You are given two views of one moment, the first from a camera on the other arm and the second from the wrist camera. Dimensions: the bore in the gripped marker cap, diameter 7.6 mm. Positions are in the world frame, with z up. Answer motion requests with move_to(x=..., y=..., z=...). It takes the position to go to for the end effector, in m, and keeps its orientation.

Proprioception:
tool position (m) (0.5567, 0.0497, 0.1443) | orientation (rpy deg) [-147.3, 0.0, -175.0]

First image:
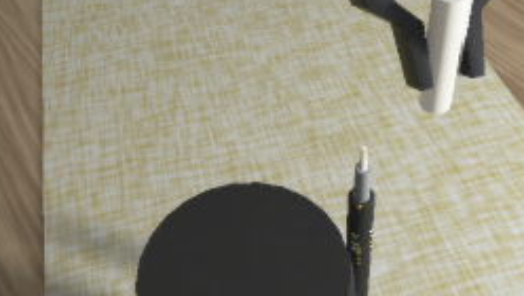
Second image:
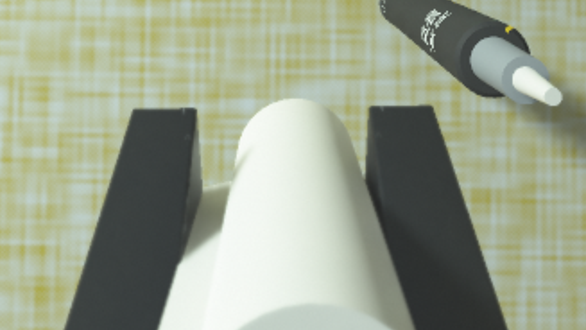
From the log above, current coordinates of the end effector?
(0.5567, 0.0497, 0.1443)
